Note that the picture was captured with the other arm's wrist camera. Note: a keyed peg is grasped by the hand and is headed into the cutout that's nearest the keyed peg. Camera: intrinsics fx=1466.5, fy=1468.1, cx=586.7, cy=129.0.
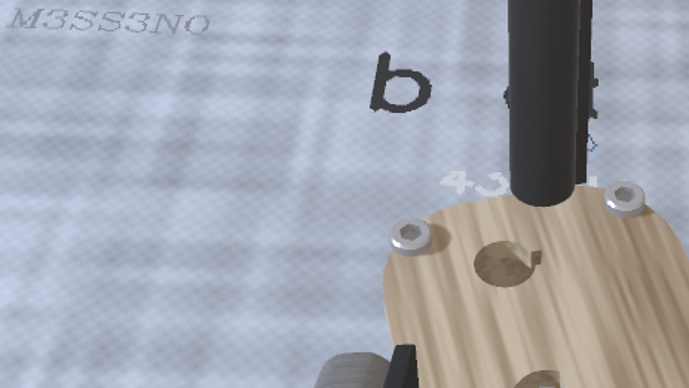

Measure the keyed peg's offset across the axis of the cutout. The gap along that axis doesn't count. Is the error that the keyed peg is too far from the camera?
No

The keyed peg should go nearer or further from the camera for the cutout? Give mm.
Further, 6.6 mm.

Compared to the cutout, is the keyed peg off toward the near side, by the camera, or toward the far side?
Toward the near side, 6.6 mm.

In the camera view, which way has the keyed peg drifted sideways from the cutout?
To the right

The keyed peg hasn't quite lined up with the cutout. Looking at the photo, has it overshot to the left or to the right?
It has overshot to the right.

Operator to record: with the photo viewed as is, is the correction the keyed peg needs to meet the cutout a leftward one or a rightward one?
Leftward

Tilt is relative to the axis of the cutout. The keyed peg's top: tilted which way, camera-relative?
Away from the camera.

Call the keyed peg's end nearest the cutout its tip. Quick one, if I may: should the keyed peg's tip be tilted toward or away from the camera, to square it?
Away

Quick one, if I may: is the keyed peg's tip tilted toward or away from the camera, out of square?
Toward
